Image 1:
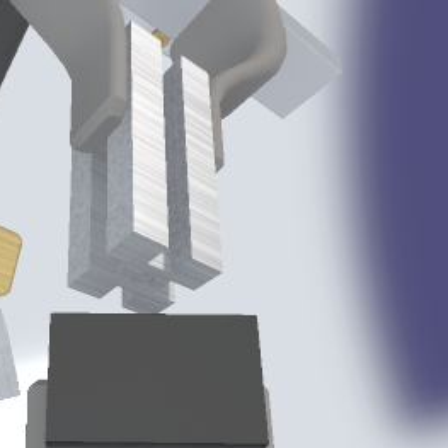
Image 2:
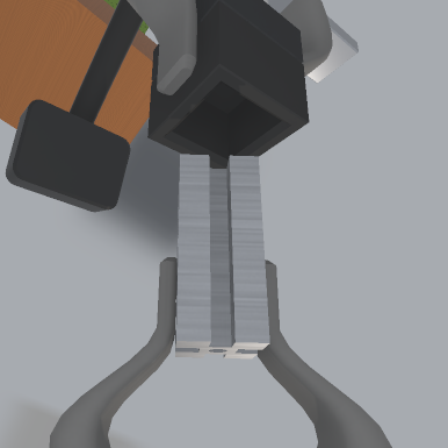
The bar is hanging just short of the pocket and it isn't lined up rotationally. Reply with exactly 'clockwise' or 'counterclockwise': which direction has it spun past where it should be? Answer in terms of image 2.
counterclockwise
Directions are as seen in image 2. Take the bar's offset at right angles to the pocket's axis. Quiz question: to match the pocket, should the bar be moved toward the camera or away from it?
Toward it
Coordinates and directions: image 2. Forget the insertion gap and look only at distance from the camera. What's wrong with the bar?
Too far from the camera.
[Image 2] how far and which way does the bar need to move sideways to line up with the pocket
3.0 mm right
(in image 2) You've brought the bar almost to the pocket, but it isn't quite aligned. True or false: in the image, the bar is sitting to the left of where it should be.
True
